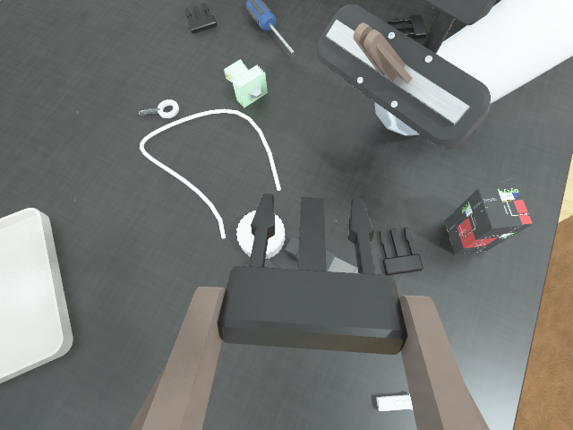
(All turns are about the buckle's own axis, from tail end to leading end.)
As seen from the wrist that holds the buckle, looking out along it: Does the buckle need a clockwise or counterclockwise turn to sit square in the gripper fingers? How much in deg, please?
Counterclockwise, 1.8°
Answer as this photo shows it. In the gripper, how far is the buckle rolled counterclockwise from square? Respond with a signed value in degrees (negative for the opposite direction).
-1.8
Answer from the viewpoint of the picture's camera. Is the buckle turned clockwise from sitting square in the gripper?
Yes
